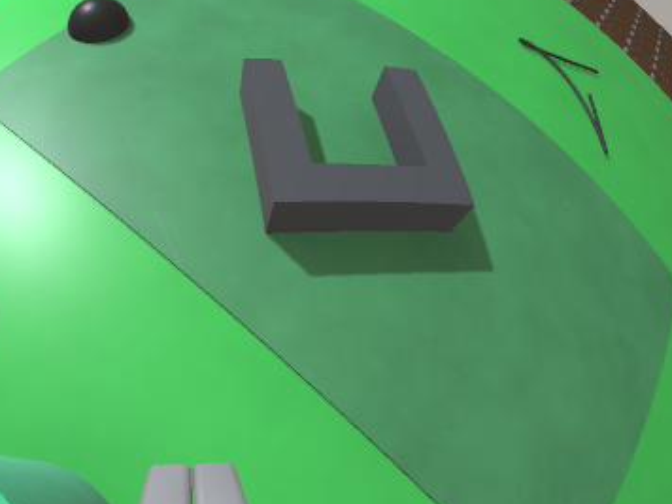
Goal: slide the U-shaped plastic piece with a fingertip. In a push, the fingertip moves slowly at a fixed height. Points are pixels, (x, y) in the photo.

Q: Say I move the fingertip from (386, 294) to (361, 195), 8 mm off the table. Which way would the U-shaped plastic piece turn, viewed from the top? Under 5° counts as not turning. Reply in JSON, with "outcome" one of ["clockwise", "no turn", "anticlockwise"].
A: {"outcome": "no turn"}
